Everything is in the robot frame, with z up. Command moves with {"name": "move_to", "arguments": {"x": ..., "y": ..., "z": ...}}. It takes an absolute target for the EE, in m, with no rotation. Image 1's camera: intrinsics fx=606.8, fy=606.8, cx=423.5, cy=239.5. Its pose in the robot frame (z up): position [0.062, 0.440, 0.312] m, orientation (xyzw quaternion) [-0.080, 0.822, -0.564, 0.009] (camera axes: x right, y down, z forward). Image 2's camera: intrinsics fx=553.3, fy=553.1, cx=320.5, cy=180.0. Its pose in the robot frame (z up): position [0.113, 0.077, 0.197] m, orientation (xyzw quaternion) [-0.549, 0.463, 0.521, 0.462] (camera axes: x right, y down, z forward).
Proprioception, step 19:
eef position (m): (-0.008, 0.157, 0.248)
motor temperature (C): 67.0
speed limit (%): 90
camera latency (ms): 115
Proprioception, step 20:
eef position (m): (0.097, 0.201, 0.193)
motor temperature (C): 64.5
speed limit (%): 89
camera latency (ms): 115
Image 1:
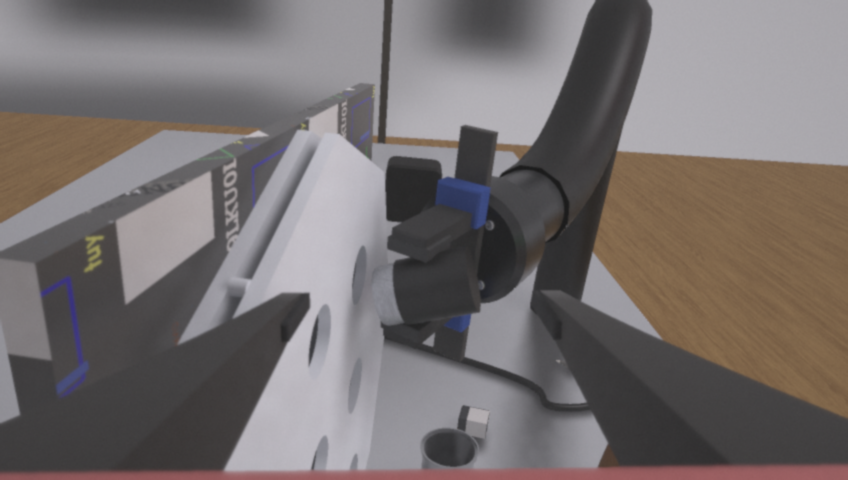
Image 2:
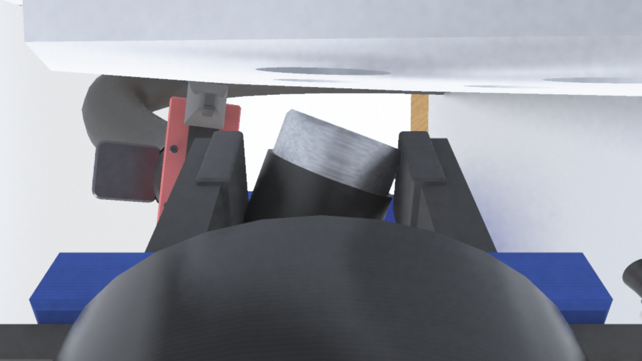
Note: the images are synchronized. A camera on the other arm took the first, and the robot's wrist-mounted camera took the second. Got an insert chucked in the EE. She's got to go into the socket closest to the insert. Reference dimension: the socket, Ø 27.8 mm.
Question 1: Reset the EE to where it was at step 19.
{"name": "move_to", "arguments": {"x": -0.008, "y": 0.157, "z": 0.248}}
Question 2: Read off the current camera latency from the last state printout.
115 ms
